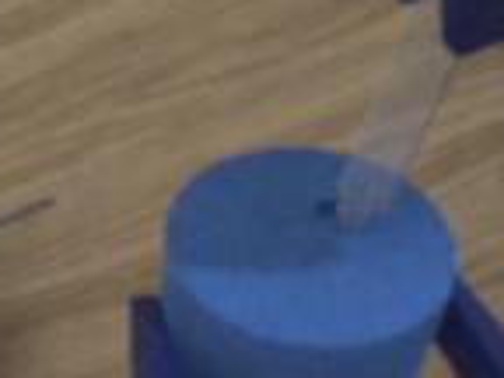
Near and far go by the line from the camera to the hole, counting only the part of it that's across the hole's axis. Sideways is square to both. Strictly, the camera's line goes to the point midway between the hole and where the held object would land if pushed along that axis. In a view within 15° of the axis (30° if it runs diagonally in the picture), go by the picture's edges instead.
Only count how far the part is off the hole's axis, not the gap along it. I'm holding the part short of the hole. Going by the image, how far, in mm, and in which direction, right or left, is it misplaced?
3.1 mm, right

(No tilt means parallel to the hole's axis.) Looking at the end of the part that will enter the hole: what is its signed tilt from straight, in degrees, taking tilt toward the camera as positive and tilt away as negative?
-6°

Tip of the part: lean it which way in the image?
Right

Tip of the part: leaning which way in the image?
Left

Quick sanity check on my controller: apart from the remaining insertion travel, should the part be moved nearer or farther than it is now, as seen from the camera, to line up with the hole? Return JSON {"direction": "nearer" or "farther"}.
{"direction": "farther"}

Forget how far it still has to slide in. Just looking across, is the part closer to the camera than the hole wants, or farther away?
closer

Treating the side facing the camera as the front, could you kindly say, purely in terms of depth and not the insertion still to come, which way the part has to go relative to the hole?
Toward the back
